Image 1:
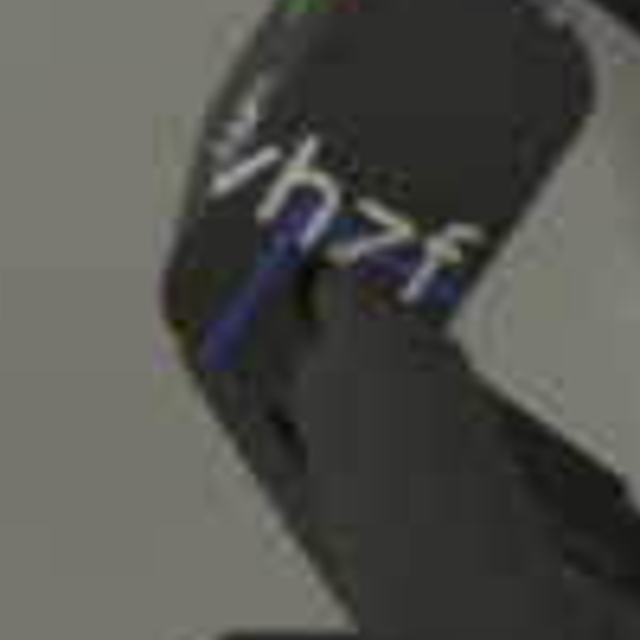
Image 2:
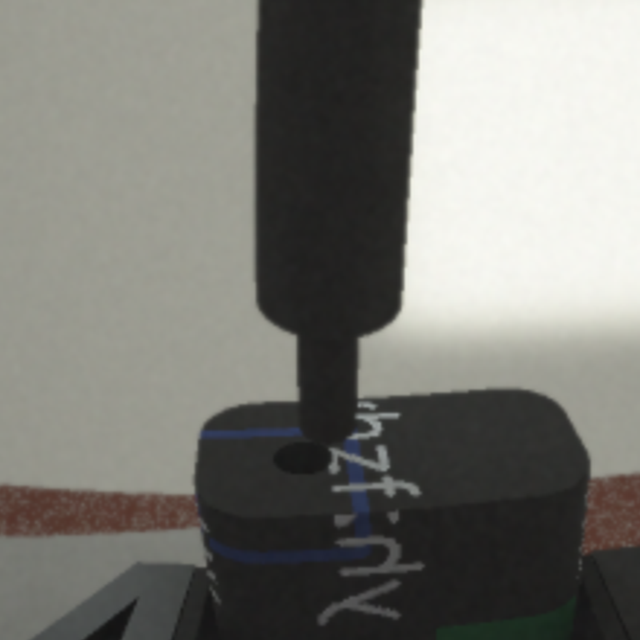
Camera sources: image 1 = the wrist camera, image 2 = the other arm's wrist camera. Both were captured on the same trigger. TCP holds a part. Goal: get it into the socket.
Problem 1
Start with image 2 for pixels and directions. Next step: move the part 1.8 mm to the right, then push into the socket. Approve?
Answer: Not yet. That move goes the wrong way. Tilt the part's back end 3 deg to the left and 10 deg away from the viewer, pivoting on its tip. Move the part 1.8 mm to the left. Then guide it straight in.
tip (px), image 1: (349, 293)
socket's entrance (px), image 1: (326, 291)
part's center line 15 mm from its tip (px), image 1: (401, 441)
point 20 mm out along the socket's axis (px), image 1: (314, 475)
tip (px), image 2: (327, 425)
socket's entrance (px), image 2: (303, 457)
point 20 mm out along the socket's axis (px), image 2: (287, 183)
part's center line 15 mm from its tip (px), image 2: (330, 236)
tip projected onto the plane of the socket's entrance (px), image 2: (329, 460)
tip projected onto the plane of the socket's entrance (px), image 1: (350, 270)
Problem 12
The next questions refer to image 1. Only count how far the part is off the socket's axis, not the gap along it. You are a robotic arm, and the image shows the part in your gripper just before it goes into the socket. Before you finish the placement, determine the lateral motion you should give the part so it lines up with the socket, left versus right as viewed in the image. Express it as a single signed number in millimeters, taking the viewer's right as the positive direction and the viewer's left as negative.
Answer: -1.2 mm
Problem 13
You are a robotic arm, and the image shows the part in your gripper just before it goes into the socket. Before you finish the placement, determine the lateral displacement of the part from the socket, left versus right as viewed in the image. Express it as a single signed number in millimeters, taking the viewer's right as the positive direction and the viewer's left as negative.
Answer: +1.2 mm
